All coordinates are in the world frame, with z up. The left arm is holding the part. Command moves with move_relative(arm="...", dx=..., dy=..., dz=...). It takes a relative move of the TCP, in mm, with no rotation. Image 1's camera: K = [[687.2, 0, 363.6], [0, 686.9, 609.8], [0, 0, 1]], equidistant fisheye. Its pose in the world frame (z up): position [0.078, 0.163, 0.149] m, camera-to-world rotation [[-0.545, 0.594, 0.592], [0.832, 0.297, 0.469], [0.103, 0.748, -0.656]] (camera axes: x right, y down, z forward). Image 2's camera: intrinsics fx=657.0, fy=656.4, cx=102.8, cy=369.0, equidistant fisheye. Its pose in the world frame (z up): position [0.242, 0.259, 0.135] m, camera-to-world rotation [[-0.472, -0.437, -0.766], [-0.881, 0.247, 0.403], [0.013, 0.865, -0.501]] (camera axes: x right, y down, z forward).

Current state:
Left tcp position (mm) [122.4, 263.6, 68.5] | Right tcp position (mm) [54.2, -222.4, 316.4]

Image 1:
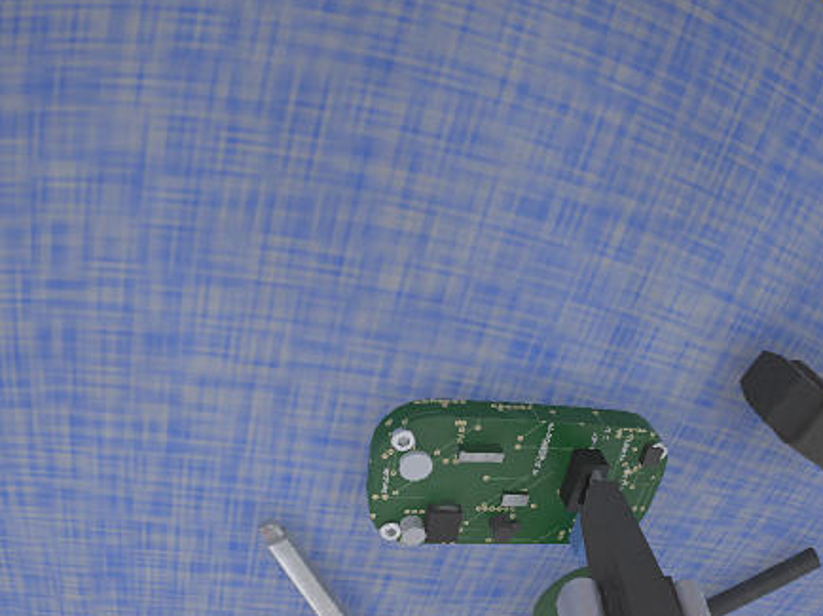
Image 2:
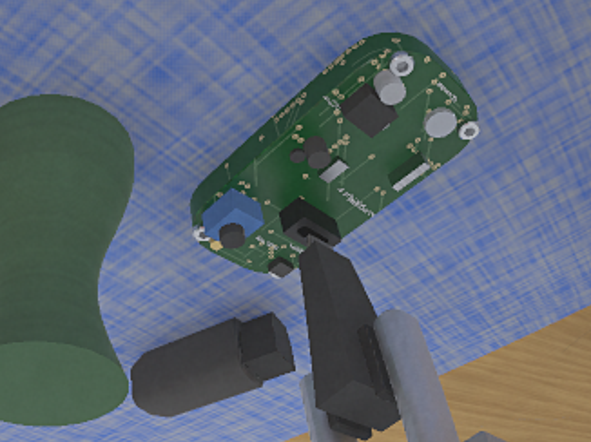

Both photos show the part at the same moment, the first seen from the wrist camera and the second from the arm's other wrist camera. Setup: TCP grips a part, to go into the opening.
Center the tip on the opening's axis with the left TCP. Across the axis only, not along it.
move_relative(arm="left", dx=2.0, dy=0.9, dz=0.0)
